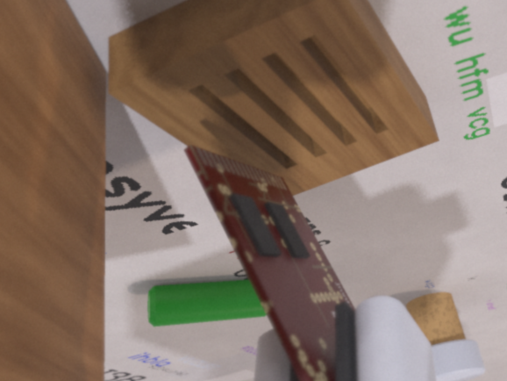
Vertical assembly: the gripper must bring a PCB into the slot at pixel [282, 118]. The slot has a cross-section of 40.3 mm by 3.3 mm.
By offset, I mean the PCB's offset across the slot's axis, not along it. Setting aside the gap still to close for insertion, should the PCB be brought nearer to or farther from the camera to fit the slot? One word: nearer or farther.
farther

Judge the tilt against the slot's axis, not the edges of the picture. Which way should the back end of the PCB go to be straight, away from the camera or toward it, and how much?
Toward the camera, 8 degrees.

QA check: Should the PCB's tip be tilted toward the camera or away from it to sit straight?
The tip should be tilted 8° away from the camera.

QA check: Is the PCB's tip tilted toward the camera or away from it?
The tip is tilted 8° toward the camera.

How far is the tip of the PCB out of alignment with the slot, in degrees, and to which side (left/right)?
19 degrees, left

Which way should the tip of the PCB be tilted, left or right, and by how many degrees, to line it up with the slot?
Right, 19 degrees

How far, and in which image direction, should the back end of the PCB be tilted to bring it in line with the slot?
19° to the left

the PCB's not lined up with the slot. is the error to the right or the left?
to the left

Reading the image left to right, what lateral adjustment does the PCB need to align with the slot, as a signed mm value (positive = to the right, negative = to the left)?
+10 mm
